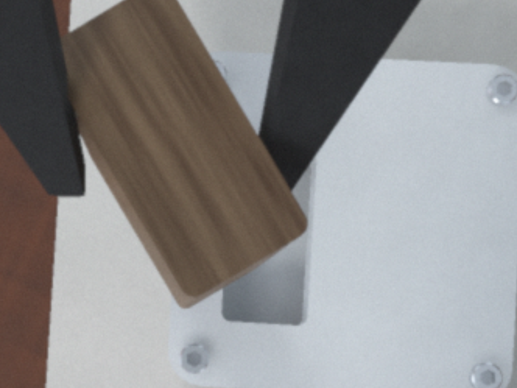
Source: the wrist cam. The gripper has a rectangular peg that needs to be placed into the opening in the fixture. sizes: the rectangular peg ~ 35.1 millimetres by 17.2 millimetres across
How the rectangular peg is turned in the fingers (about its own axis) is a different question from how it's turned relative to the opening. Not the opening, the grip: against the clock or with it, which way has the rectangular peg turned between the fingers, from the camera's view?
against

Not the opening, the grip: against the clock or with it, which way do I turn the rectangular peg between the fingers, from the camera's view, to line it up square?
with

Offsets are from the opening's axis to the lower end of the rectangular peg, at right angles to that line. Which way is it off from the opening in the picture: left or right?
Left

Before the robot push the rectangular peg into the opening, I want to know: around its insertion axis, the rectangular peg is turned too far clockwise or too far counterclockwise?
Too far counterclockwise

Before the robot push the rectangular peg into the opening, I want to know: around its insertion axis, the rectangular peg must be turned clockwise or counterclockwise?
Clockwise

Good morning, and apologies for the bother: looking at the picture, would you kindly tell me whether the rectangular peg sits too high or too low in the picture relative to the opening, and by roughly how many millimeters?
Too high, by 3.4 mm

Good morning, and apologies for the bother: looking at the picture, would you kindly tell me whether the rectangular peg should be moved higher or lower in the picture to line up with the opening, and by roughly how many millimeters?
Lower, by 3.4 mm
